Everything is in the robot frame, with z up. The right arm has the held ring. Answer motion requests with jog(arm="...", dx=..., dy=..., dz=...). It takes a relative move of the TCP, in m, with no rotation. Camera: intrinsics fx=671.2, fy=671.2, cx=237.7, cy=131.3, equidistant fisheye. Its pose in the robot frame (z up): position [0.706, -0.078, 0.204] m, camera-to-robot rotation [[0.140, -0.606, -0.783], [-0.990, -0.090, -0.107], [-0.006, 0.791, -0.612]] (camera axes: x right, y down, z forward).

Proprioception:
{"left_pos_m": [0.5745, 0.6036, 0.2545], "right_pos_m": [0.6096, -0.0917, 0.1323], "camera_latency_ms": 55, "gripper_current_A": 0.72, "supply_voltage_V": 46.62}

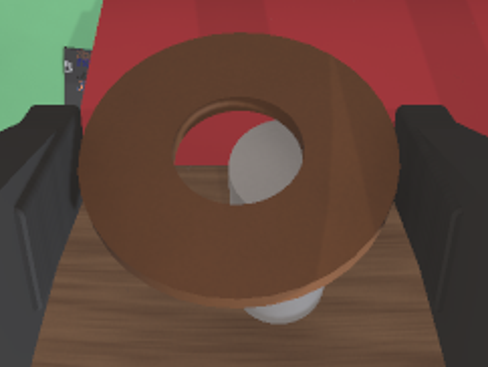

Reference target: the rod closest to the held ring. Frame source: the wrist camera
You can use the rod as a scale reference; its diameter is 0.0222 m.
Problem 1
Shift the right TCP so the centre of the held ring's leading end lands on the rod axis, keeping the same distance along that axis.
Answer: jog(arm="right", dx=0.0014, dy=-0.0091, dz=-0.0001)
